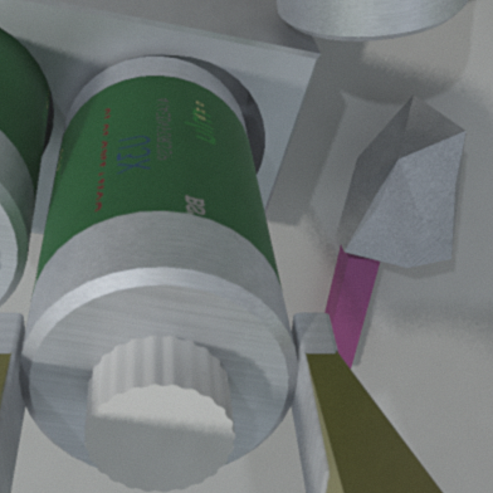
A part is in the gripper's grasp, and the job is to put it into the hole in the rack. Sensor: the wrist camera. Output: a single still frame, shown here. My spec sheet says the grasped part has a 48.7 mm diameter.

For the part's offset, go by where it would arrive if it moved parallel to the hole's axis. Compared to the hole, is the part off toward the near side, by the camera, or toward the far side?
Toward the near side, 3 mm.
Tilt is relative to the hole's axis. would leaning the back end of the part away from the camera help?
yes
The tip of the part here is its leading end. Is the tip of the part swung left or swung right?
It's swung right.
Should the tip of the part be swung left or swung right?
It should be swung left.
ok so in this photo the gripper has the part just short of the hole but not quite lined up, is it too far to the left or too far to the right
too far to the left
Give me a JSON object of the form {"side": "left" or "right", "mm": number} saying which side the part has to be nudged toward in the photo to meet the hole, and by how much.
{"side": "right", "mm": 4}
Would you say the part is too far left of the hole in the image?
Yes
